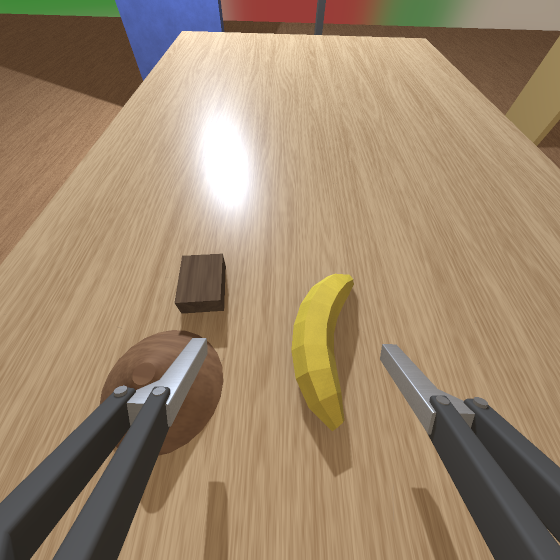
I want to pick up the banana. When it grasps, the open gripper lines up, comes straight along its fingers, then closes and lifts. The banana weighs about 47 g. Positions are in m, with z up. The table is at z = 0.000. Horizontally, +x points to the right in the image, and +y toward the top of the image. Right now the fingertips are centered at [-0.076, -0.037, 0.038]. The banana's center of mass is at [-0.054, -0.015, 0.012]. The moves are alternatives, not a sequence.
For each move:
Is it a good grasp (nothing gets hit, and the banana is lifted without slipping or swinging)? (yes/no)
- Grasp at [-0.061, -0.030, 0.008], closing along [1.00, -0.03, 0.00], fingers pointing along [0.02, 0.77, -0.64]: yes
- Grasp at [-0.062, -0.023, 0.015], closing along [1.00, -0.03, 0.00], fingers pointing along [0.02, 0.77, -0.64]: yes
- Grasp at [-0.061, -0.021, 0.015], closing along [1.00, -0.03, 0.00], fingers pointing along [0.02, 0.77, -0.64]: yes
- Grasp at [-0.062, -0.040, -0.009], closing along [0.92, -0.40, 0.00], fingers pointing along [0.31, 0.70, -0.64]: no
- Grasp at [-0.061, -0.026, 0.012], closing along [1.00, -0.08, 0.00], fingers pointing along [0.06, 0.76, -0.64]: yes
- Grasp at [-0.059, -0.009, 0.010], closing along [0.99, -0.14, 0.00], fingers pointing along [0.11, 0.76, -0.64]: yes
